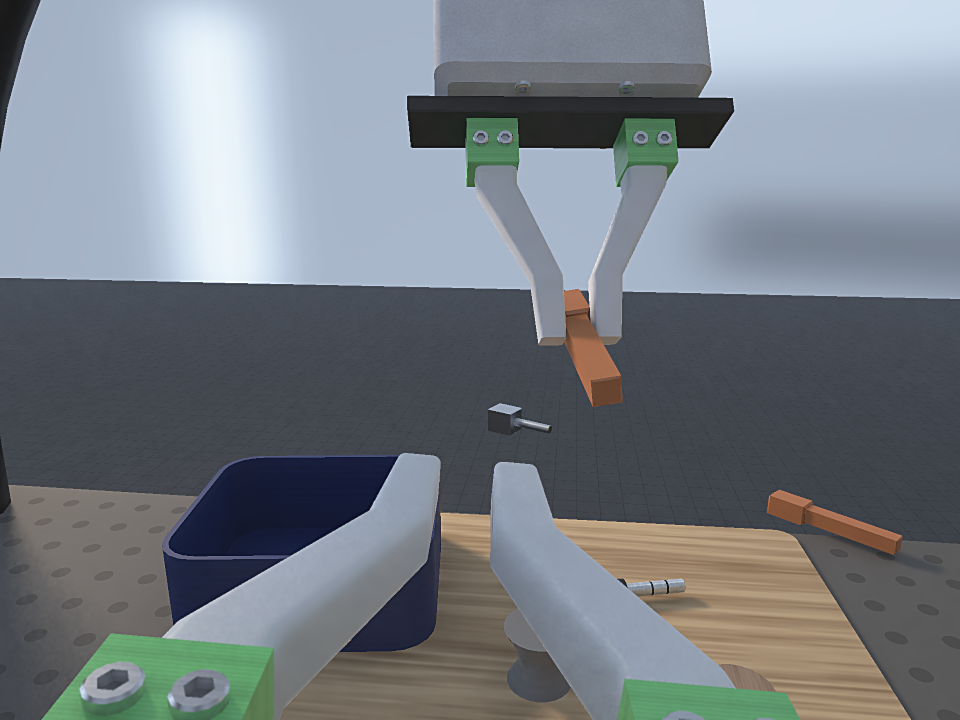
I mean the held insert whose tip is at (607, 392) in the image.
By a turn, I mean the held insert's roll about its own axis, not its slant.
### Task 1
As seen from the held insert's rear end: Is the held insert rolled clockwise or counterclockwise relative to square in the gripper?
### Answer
clockwise

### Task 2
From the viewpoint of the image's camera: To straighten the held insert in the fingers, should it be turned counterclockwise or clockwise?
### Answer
clockwise
